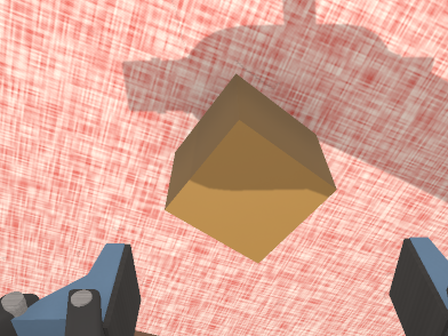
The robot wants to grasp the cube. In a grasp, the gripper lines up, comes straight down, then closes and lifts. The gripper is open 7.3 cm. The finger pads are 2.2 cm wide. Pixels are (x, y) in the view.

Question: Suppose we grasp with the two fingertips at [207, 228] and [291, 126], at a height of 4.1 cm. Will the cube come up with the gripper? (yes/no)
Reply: yes
